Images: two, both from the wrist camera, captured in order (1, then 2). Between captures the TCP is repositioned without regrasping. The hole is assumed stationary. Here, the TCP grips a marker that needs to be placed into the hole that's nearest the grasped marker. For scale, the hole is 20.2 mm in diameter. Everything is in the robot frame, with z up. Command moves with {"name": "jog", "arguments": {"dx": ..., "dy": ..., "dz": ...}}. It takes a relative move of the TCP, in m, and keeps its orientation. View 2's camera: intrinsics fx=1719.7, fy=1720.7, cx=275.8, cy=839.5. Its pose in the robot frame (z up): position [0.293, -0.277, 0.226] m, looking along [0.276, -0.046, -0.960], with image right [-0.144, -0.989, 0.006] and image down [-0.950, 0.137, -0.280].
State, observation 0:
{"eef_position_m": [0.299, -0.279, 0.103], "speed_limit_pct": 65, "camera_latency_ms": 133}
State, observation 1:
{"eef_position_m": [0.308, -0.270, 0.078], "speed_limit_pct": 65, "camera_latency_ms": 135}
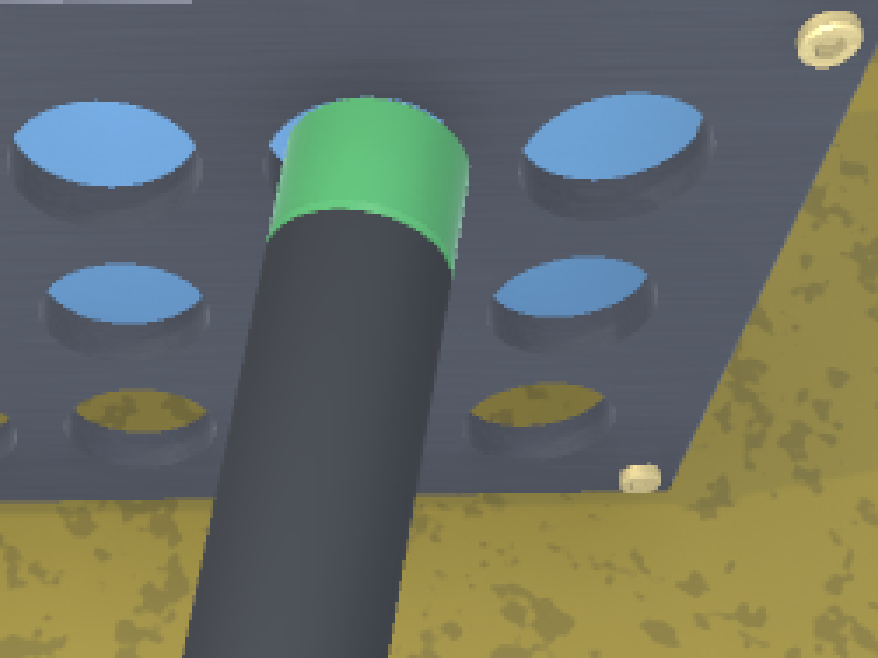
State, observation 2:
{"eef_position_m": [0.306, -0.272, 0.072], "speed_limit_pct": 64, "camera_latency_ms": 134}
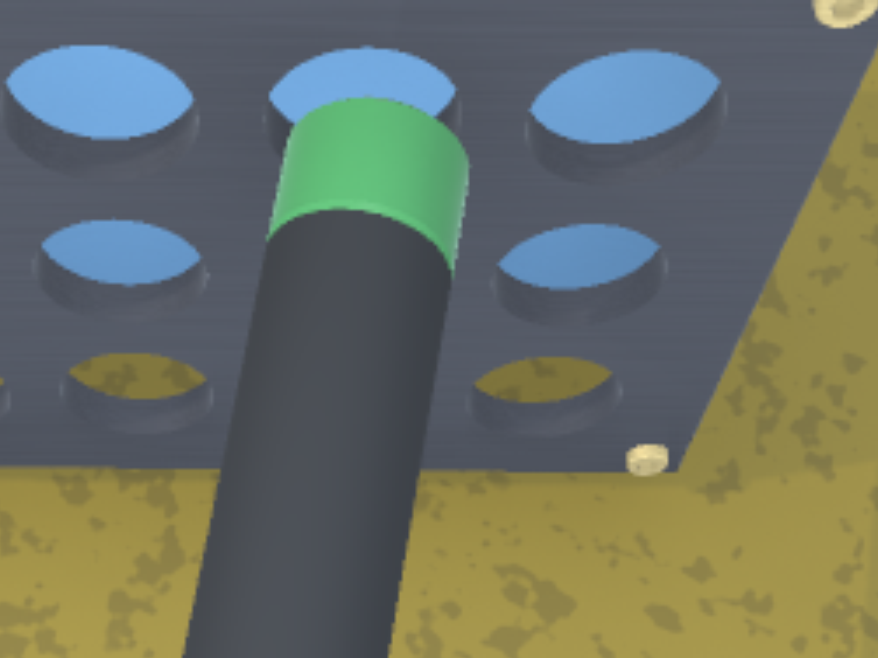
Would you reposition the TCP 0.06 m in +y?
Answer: {"name": "jog", "arguments": {"dx": 0.000, "dy": 0.060, "dz": 0.000}}
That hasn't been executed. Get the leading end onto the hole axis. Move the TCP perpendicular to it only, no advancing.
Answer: {"name": "jog", "arguments": {"dx": 0.000, "dy": 0.002, "dz": 0.001}}
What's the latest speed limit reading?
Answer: 64%
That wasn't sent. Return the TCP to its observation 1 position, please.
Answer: {"name": "jog", "arguments": {"dx": 0.002, "dy": 0.002, "dz": 0.006}}
